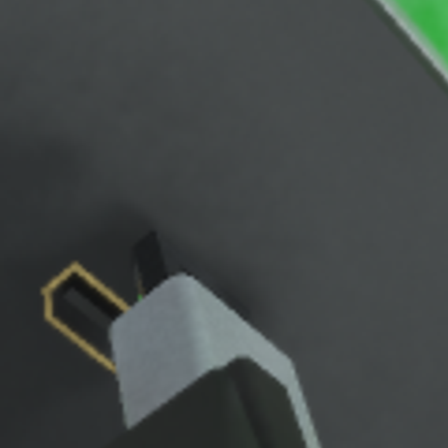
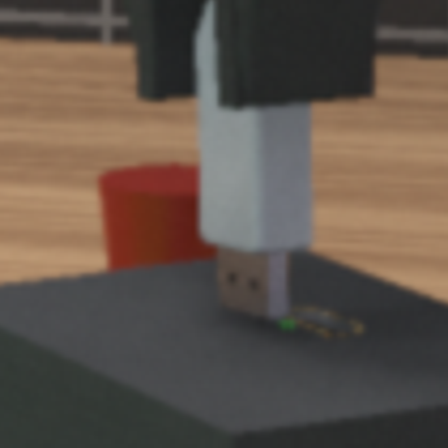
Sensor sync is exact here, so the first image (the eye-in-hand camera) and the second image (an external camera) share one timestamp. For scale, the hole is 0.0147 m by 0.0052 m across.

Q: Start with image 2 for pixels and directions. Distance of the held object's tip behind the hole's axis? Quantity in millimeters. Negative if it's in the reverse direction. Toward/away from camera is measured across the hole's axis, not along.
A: -5
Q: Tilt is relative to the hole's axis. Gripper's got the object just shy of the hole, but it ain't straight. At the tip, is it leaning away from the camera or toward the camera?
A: Toward
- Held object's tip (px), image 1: (184, 282)
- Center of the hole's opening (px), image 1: (107, 328)
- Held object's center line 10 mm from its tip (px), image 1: (204, 353)
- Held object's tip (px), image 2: (258, 311)
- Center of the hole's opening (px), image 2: (322, 321)
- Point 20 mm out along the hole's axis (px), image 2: (323, 174)
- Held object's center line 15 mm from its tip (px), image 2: (256, 199)
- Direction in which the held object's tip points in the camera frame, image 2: [0.03, 0.99, 0.14]
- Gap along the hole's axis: 3 mm
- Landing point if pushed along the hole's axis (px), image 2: (258, 329)
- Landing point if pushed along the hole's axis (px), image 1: (181, 266)
